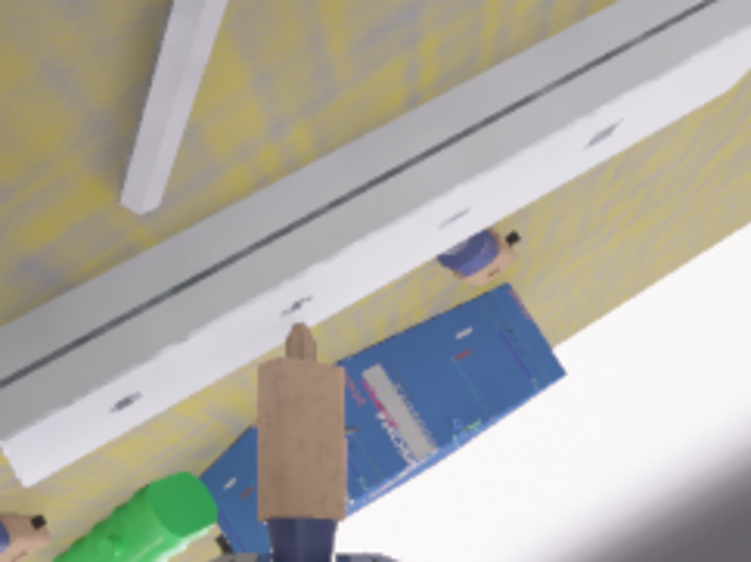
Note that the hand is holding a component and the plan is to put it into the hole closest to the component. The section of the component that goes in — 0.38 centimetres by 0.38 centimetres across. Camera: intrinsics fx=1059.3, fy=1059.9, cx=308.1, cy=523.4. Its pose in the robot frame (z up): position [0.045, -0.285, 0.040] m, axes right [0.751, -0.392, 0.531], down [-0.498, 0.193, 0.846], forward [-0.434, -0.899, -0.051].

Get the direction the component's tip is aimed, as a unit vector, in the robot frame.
[0.43, -0.30, -0.85]
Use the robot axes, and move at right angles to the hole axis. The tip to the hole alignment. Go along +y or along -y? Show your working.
Move right ≈ 0.8 mm, along [0.94, -0.34, 0.00]
Move farther from the camera ≈ -6.5 mm, along [-0.34, -0.94, 0.00]
y: 0.8 × -0.34 + -6.5 × -0.94 = 5.8 mm
Final answer: +y
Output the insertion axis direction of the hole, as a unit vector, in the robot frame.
[0.00, 0.00, -1.00]
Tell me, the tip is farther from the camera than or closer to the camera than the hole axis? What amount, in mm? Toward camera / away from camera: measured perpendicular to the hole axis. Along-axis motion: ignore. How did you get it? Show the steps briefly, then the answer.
Tip at (300, 323), hole at (297, 306)
Gap along the axis ≈ 0.6 mm
Pushed straight in, it lands at (298, 319)
Its miss has a component of 11.8 px farther from the camera
Scale that way ≈ 1.81 px/mm
Offset = 11.8 / 1.81 = 6.5 mm
Final answer: 6.5 mm farther
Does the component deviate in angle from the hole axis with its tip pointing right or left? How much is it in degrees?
31° right
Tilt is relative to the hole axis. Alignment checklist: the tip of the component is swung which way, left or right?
right
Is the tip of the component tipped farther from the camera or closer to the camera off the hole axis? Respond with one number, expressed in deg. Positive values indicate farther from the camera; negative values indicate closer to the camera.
9
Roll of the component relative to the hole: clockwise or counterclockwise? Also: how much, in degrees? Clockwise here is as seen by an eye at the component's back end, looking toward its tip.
Unclear from this view: probably between 41° clockwise and 7° counterclockwise. A closer look or another angle would help.
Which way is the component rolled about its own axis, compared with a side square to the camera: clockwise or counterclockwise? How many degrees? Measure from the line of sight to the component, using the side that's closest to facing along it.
Unclear from this view: somewhere between 72° clockwise and 24° clockwise. A closer look or another angle would help.
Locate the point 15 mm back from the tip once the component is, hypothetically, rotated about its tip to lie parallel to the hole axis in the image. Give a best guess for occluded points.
(363, 423)
